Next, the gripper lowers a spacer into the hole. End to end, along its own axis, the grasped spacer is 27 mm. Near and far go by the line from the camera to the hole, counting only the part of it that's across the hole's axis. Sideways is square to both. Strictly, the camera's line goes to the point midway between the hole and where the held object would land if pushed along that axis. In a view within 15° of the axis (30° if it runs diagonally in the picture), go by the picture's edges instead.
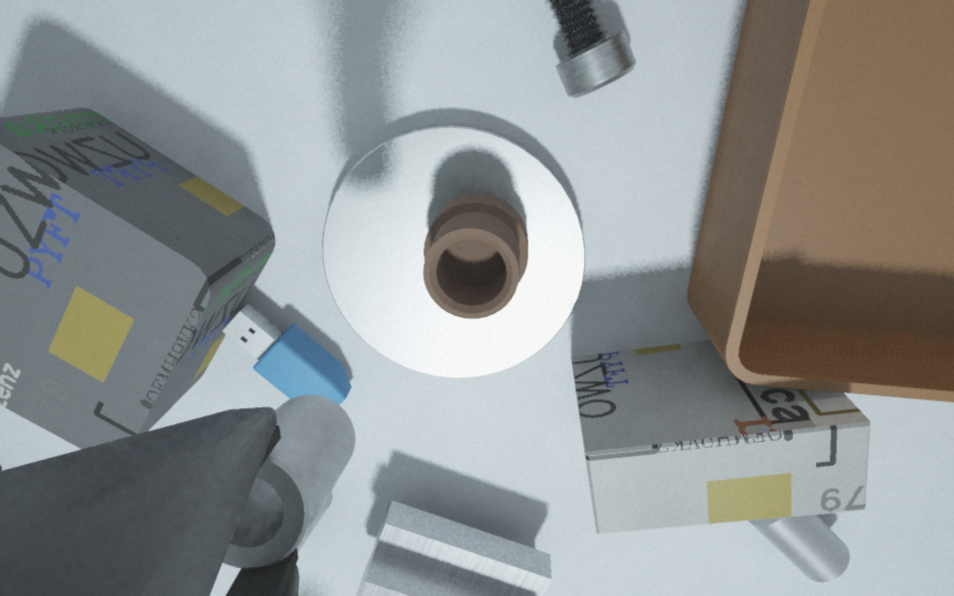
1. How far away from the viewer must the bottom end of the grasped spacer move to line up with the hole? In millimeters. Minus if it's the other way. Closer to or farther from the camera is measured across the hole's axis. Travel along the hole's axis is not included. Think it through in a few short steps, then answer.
Tip at [310, 438], hole at [470, 275]
Gap along the axis ≈ 37.2 mm
Pushed straight in, it lands at [366, 337]
Its miss has a component of 97.8 px away from the viewer
Scale that way ≈ 4.3 px/mm
Offset = 97.8 / 4.3 = 22.7 mm
Answer: -22.7

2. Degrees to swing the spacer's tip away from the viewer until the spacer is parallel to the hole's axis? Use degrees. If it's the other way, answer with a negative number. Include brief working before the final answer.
Tip at [310, 438]
20 mm back along its center line: [267, 487]
If it were straight, that would be at [261, 528]
The difference has a component of 34.8 px toward the viewer
At about 5.89 px/mm, that's 34.8 / 5.89 = 5.9 mm
Its back end leans asin(5.9 / 20) = 17° that way, so its tip points away from the viewer
Answer: -17
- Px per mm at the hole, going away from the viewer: 4.6
